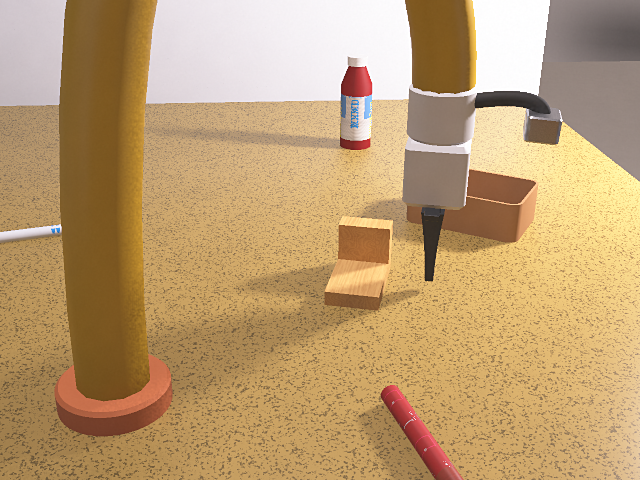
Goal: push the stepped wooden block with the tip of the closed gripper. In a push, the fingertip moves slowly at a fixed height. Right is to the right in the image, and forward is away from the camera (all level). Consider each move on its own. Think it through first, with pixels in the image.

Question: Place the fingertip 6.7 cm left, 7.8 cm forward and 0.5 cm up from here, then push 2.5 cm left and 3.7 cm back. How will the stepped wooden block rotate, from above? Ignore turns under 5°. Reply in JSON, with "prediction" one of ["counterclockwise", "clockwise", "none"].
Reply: Center of mass: (361, 263)
Path: (360, 242) to (338, 257)
Looking along the push, its line passes 3.2 cm right of the center of mass.
Pushing on the right turns it counterclockwise.
Answer: {"prediction": "counterclockwise"}

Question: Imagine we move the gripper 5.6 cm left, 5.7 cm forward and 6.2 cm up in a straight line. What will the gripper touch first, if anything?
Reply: Path of the gripper's tip: (429, 279) to (372, 201)
Height above the table: 1.0 cm to 7.2 cm
After 6.0 cm, a finger hits the stepped wooden block at (391, 224).
Answer: The stepped wooden block

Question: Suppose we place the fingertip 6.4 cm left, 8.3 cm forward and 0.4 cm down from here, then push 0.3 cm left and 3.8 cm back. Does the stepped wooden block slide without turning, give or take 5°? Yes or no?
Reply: Center of mass: (361, 263)
Path: (361, 247) to (360, 263)
Looking along the push, its line passes 0.2 cm right of the center of mass.
That leaves almost no lever to turn it.
Answer: Yes

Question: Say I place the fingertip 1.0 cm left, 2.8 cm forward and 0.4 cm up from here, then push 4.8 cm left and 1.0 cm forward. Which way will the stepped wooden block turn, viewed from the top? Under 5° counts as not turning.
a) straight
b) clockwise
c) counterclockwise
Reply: Center of mass: (361, 263)
Path: (416, 263) to (369, 259)
Looking along the push, its line passes 2.0 cm right of the center of mass.
Pushing on the right turns it counterclockwise.
Answer: c

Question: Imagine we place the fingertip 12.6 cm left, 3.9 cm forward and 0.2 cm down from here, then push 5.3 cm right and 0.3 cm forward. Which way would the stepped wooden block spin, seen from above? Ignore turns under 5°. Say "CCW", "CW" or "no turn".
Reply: Center of mass: (361, 263)
Path: (306, 263) to (355, 262)
Looking along the push, its line passes 2.3 cm left of the center of mass.
Pushing on the left turns it clockwise.
Answer: CW
